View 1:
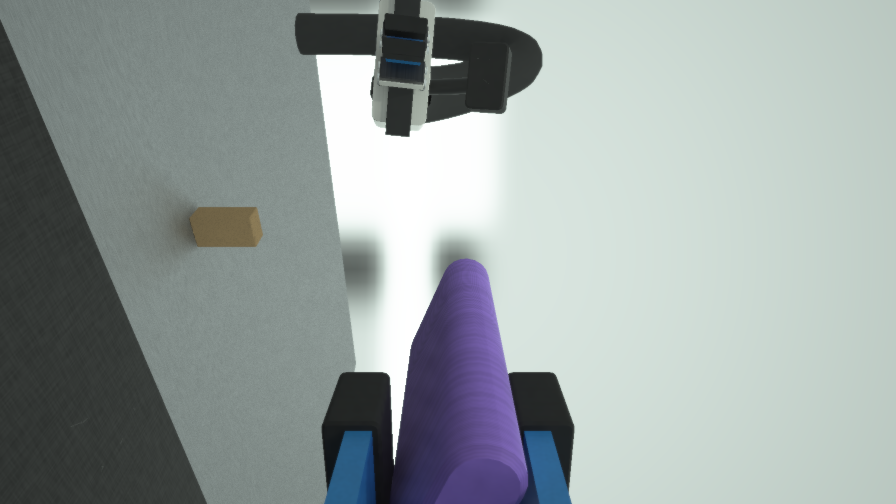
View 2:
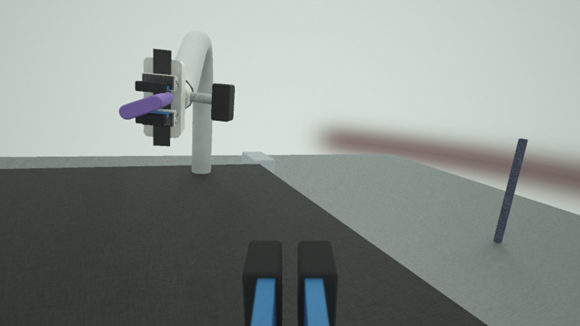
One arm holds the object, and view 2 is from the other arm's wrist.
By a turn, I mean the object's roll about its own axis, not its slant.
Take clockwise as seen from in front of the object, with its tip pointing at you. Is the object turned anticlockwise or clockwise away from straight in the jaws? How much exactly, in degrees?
24 degrees anticlockwise

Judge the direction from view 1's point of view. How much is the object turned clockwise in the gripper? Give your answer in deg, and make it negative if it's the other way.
+24
